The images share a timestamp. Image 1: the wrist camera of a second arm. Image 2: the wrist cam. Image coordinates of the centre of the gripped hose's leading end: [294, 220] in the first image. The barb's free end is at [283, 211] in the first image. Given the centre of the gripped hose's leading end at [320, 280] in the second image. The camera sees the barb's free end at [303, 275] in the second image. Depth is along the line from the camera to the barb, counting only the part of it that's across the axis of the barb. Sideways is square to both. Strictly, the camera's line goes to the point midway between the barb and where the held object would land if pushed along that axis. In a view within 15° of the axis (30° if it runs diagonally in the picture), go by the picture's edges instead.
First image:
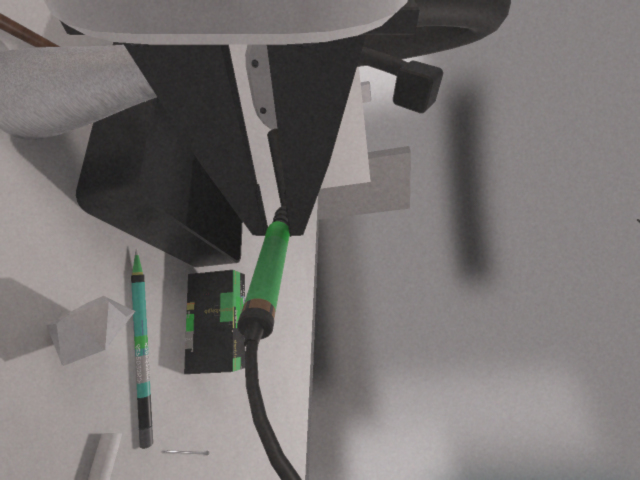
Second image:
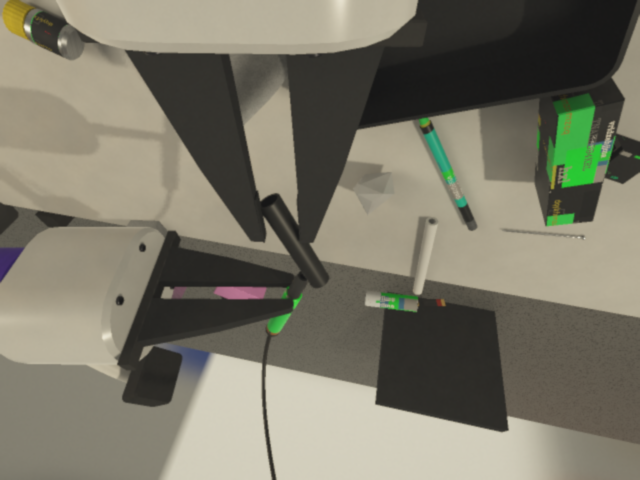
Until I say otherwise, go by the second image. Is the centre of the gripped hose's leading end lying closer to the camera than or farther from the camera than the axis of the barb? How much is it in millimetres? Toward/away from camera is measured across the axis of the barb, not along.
closer, 0.9 mm

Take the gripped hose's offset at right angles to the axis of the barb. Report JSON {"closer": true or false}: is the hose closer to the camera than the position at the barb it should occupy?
{"closer": true}

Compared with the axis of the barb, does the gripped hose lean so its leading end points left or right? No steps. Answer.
right

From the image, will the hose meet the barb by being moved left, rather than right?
Yes
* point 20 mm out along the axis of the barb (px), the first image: [287, 196]
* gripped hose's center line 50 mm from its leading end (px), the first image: [277, 140]
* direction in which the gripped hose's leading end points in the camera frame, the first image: [0.21, 0.95, -0.23]
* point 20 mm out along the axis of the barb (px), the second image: [315, 256]
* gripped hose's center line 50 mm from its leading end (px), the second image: [273, 208]
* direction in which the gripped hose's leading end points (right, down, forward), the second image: [0.41, 0.70, 0.59]
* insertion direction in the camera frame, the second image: [-0.33, 0.56, 0.76]
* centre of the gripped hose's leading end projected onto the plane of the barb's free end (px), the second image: [316, 285]
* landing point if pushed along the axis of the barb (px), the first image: [293, 224]

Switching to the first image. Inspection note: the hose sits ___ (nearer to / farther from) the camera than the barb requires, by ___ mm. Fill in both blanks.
Farther from, 6.3 mm
